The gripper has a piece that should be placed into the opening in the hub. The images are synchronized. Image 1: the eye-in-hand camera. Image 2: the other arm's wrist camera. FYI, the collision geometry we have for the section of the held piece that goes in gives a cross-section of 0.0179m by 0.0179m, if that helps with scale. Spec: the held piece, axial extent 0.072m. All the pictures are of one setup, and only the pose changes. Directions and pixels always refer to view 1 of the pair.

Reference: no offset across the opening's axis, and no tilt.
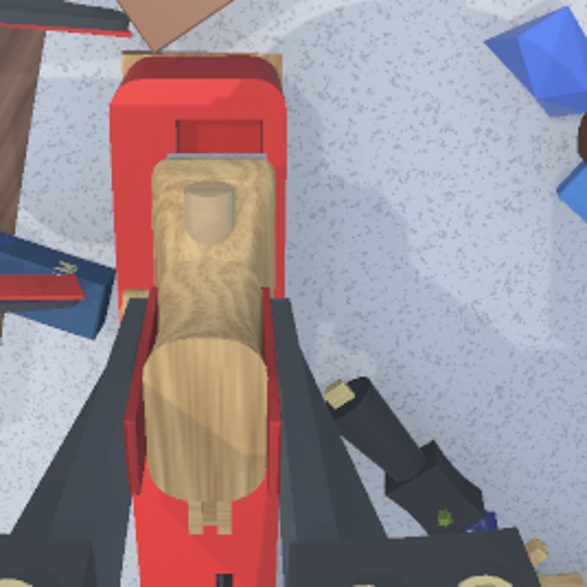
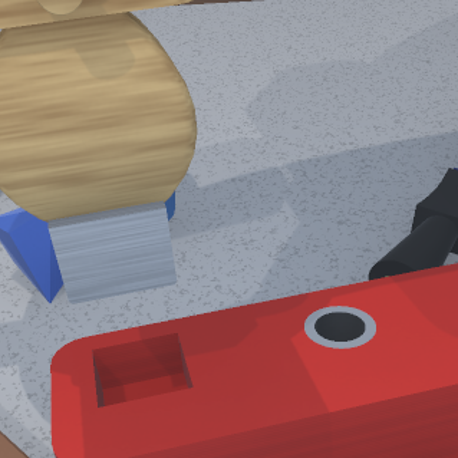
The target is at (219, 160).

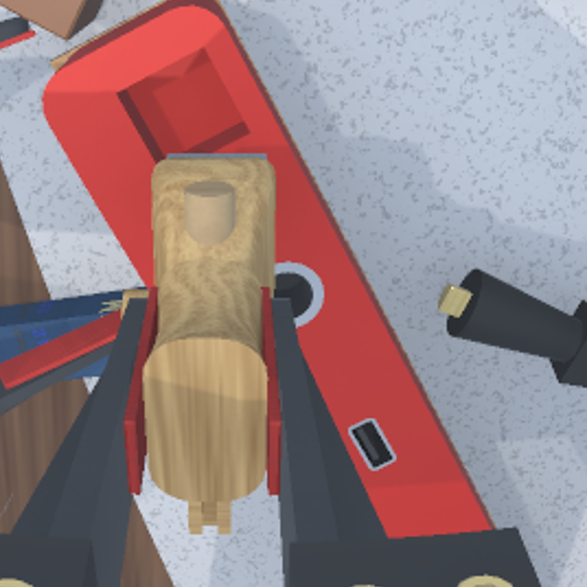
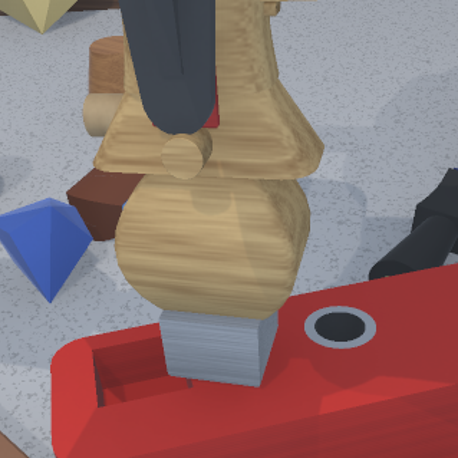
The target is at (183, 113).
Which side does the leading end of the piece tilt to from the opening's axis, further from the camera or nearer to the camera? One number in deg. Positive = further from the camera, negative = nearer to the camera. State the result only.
-1
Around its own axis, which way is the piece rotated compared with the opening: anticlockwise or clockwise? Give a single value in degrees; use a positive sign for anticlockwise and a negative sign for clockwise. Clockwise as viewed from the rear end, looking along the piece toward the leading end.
-28
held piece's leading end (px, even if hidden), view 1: (217, 198)

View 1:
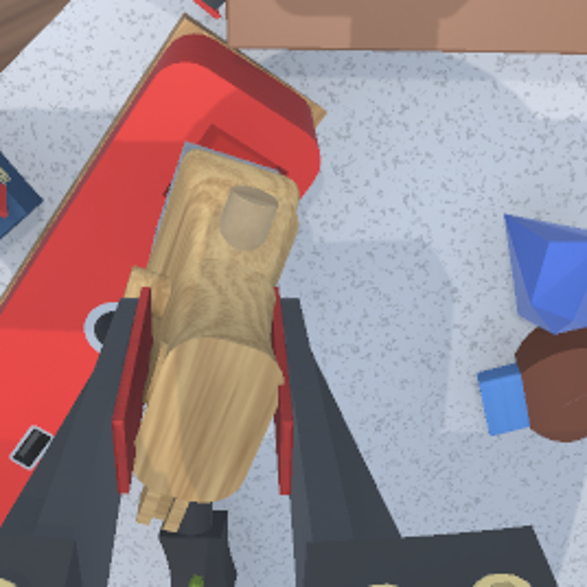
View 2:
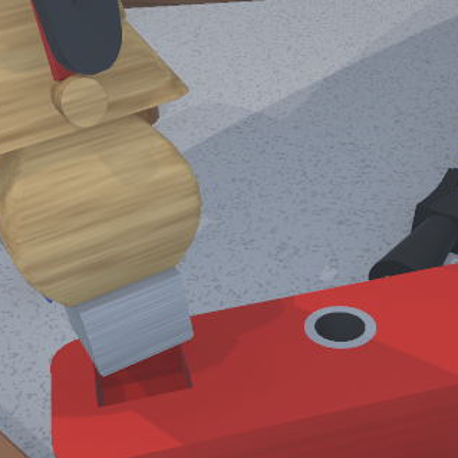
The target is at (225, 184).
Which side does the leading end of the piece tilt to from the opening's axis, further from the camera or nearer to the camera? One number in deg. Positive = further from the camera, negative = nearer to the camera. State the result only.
+3
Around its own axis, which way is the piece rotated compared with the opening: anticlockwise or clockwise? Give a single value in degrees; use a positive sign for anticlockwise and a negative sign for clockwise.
+15
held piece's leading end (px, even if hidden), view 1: (216, 198)
